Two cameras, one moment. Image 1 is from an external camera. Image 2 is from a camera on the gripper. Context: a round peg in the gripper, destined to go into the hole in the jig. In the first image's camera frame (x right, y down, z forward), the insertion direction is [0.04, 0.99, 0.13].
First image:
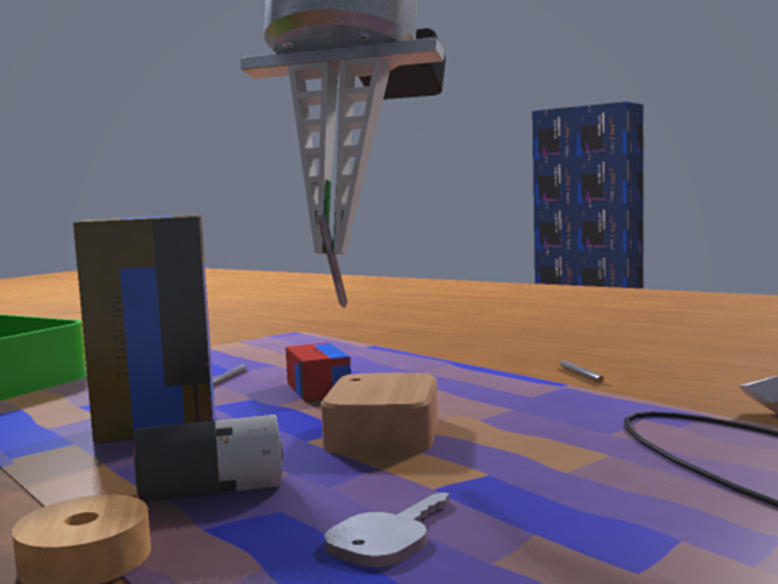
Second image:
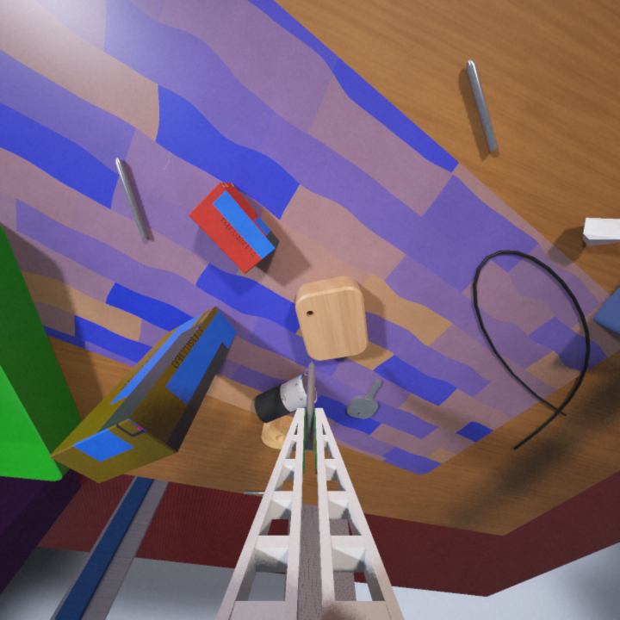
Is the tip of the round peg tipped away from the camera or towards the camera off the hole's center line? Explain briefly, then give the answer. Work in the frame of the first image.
If it were straight, the round peg would be seen about 82° from end-on
It's seen about 63° from end-on
Its tail end leans 82 - 63 = 19° towards the camera, so its tip points away from the camera
=> away

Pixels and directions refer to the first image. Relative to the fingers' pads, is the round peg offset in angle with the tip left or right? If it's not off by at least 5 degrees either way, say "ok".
ok

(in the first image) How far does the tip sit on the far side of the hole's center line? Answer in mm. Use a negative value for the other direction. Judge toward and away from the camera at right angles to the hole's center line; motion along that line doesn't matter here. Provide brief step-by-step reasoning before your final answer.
The first image: tip at [344, 306], hole at [355, 379]
The second image: tip at [311, 362], hole at [310, 314]
Let g be the gap along the axis, d the offset away from the first image's camera, and s the offset to the right in the first image
s ≈ -3.5 mm
In the first image it looks 32.1 mm out along the axis: 0.97 g + 0.23 d = 32.1
In the second image it looks 27.8 mm out along the axis: 0.5 g - 0.8 d - 0.33 s = 27.8
Solving: g = 35.7 mm, d = -11.0 mm
=> -11.0

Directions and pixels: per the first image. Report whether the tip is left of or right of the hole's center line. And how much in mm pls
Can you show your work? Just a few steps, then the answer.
Tip at [344, 306], hole at [355, 379]
Gap along the axis ≈ 35.7 mm
Pushed straight in, it lands at [348, 386]
Its miss has a component of 7.8 px left
Scale that way ≈ 2.22 px/mm
Offset = 7.8 / 2.22 = 3.5 mm
=> left, 3.5 mm

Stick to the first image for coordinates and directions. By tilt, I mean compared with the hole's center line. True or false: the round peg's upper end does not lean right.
true
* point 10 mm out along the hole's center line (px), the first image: [354, 358]
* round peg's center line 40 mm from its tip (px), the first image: [323, 223]
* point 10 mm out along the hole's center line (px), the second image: [310, 321]
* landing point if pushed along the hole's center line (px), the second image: [311, 328]

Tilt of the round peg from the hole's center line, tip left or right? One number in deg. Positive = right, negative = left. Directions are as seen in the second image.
2

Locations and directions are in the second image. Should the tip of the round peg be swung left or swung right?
It should be swung left.

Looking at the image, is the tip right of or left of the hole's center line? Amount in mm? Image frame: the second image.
right, 0.9 mm
